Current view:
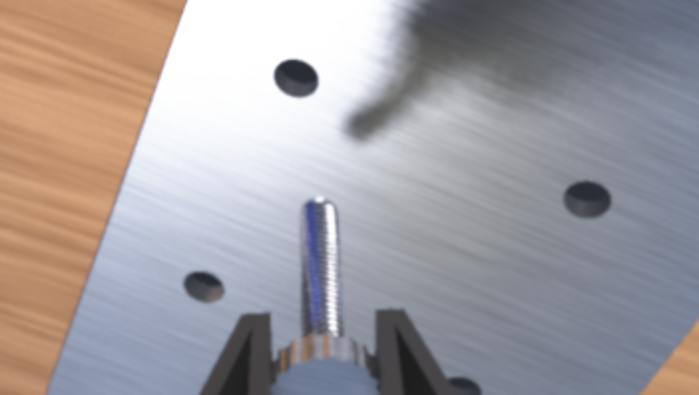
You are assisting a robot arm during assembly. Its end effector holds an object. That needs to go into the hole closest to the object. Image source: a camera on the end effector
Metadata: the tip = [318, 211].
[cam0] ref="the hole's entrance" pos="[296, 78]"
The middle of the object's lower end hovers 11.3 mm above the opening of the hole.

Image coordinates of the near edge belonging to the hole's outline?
[302, 59]

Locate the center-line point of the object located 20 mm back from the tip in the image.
[322, 317]

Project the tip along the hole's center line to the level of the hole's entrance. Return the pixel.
[334, 159]

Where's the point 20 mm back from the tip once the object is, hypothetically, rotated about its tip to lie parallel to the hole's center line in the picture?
[285, 322]

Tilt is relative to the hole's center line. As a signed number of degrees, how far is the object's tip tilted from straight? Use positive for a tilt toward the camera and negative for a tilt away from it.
-6.0°

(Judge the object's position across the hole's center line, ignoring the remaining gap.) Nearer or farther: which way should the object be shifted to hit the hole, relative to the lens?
Nearer

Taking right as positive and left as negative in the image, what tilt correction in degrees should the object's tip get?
10.9°

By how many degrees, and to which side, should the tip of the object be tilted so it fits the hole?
10.9° to the right

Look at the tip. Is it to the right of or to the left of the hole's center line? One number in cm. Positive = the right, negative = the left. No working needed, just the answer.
0.83

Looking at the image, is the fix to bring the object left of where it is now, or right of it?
The fix is to bring it left.
